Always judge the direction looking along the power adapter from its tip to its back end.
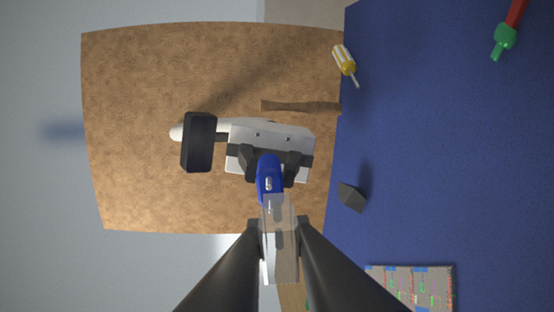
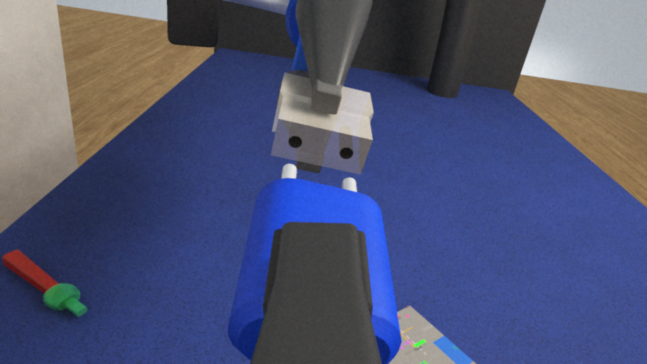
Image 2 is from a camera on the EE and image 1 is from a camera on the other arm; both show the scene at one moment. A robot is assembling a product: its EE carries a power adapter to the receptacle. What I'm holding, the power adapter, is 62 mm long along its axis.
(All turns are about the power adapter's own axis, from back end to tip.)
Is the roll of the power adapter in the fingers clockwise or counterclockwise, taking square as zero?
counterclockwise
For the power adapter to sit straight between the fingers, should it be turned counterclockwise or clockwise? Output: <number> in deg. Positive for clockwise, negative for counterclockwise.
14
